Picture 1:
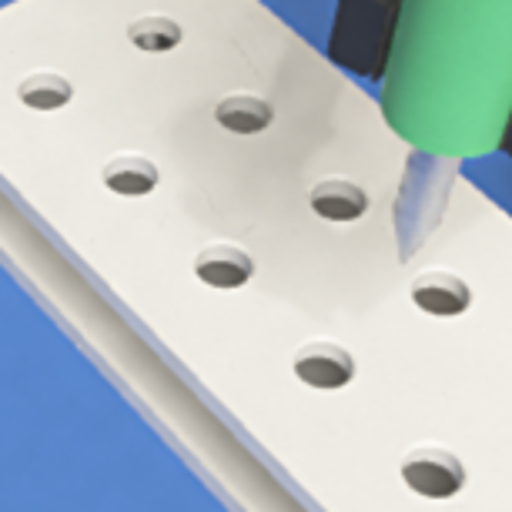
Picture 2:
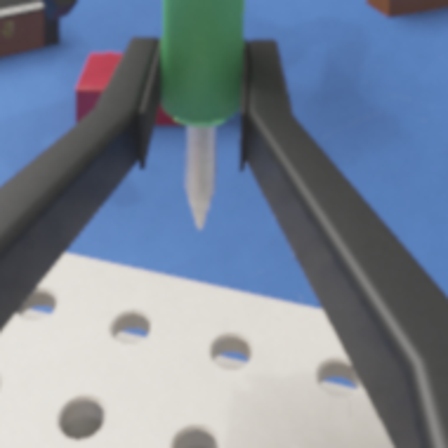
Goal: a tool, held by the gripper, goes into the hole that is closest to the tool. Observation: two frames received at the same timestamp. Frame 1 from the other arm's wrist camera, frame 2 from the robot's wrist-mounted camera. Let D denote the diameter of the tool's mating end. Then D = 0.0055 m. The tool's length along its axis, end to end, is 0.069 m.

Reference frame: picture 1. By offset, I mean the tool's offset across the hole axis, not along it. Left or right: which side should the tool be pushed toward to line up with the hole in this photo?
left

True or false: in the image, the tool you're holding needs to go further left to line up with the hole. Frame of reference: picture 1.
True

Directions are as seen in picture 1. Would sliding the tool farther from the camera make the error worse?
No

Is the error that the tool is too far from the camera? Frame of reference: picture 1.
No
